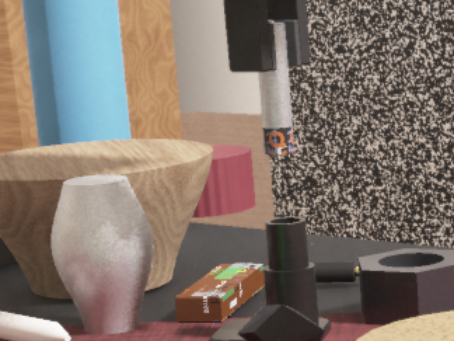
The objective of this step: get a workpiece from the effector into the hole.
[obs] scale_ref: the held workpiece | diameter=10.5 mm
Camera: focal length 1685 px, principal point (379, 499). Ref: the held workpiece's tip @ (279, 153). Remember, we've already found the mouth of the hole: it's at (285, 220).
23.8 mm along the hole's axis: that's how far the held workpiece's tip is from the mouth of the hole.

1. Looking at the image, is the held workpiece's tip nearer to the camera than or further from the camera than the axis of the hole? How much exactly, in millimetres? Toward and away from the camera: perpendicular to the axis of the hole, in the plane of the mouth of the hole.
Unclear from this view: somewhere between 8.0 mm nearer and 3.0 mm further. A closer look or another angle would help.
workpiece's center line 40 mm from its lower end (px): (270, 36)
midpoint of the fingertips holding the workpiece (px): (270, 68)
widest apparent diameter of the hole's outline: 31 px
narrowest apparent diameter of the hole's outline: 6 px
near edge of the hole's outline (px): (285, 223)
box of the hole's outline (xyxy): [270, 217, 300, 223]
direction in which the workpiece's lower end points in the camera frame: [0.06, 0.94, 0.34]
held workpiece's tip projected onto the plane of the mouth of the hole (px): (285, 220)
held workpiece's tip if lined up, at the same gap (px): (280, 153)
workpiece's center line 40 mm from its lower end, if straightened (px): (270, 36)
